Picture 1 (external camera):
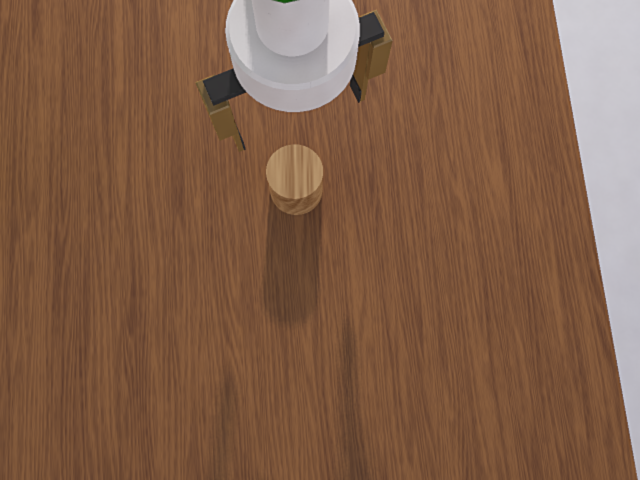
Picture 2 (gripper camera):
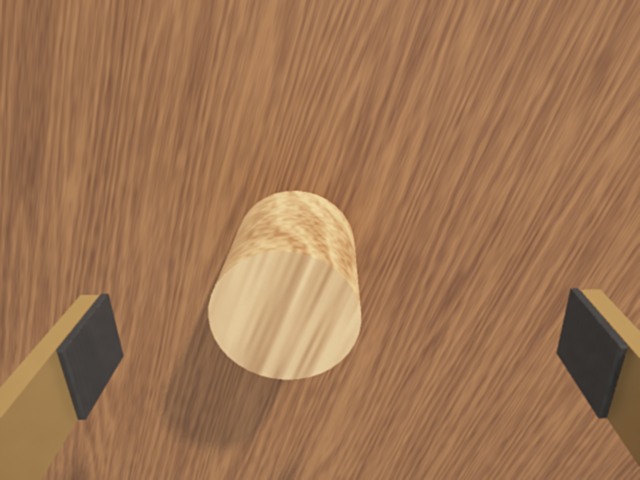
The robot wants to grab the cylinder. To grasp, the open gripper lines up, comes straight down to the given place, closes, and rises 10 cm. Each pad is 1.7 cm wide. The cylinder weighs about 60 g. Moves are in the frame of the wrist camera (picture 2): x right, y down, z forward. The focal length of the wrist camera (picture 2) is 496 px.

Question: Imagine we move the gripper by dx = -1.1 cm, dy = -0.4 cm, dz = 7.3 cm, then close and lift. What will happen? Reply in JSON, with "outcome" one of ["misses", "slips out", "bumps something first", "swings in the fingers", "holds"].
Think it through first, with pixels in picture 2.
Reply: Open fingertips: [167, 280] and [433, 277]
Their height above the table: 2.7 cm
Way in: clear.
The fingers overlap it by 2.6 cm from their tips.
Width at the pads: 4.8 cm
Once gripped, the pads press on it head-on.
Weight: about 60 g
Center of mass: [290, 278], 0.0 cm horizontally from the middle of where it's gripped
The pads can hold that.
Answer: {"outcome": "holds"}
